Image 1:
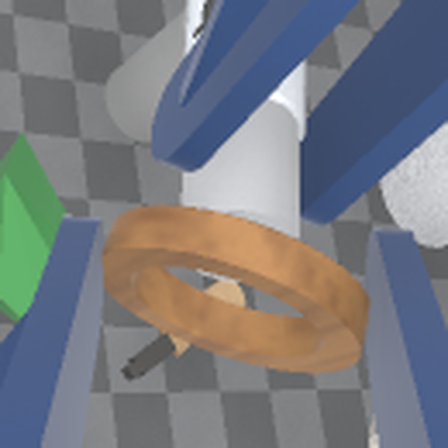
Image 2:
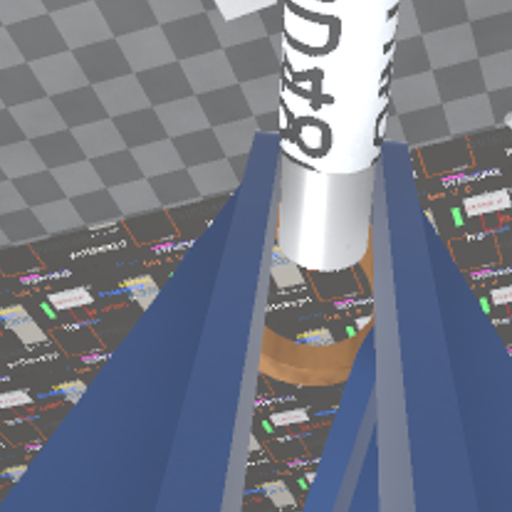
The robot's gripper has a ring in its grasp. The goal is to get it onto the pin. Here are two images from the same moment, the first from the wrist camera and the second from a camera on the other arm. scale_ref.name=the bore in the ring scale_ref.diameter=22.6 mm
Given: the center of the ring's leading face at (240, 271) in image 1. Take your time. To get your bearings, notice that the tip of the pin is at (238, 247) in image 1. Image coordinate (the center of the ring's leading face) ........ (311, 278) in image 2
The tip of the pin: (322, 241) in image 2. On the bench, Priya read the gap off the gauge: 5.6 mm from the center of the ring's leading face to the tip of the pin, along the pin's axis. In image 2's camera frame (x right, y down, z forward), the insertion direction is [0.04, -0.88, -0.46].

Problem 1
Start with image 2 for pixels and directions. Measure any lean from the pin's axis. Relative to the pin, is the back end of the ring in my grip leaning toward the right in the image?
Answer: No
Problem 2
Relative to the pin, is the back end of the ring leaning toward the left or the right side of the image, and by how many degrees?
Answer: Toward the left side, 7 degrees
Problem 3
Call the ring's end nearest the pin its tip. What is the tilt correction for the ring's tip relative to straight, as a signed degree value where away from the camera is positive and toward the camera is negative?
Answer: +20°
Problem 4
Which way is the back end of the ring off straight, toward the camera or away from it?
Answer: Away from the camera, by 20°.
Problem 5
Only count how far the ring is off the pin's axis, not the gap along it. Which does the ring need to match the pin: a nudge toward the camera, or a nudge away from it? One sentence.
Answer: It needs a nudge away from the camera.
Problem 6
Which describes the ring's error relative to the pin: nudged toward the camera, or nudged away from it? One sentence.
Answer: It's nudged toward the camera.
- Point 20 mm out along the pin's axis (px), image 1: (234, 397)
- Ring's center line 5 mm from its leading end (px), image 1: (226, 311)
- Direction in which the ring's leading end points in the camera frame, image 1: [0.33, -0.85, 0.42]
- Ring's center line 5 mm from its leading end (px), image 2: (306, 293)
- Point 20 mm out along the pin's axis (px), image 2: (315, 333)
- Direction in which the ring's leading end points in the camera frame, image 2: [0.12, -0.66, -0.74]
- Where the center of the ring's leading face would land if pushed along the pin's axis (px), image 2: (313, 251)
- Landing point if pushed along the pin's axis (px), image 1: (241, 232)
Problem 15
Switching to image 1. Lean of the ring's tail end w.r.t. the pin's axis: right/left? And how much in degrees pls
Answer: Left, 16°
